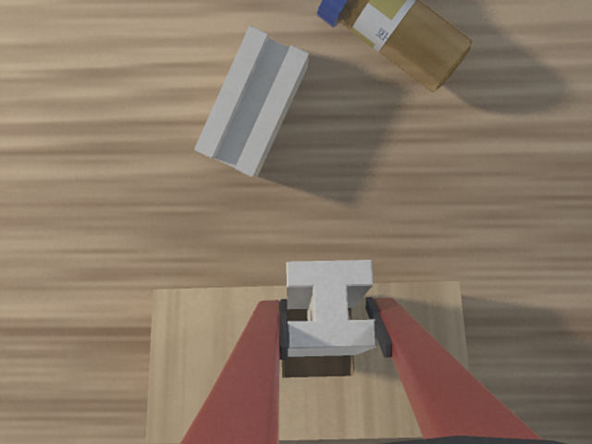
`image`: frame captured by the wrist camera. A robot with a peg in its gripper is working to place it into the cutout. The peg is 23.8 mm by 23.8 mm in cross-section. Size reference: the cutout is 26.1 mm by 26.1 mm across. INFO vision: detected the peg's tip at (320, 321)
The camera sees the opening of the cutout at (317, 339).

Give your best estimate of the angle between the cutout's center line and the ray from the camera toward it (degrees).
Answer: 5 degrees
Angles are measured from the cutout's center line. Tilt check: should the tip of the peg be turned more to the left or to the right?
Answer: right
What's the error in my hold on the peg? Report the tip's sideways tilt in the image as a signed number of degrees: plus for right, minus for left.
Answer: -2°
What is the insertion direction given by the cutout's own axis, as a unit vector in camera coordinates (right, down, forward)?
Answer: [0.02, 0.29, 0.96]
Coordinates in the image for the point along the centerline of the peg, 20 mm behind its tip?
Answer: (324, 315)
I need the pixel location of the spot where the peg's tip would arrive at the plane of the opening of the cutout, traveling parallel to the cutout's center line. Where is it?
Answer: (320, 323)
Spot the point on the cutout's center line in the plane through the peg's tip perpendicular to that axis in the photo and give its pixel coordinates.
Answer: (317, 338)
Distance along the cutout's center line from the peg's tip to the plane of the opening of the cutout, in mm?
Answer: Hard to tell when looking along the axis: roughly 0 to 17 mm. A look from the side would help.
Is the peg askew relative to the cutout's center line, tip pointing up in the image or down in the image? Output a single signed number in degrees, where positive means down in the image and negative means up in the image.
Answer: -1
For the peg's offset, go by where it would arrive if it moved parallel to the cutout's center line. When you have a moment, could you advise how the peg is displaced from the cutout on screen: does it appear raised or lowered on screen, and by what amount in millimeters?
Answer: Raised, 5.8 mm
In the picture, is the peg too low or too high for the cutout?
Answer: It's too high in the picture.
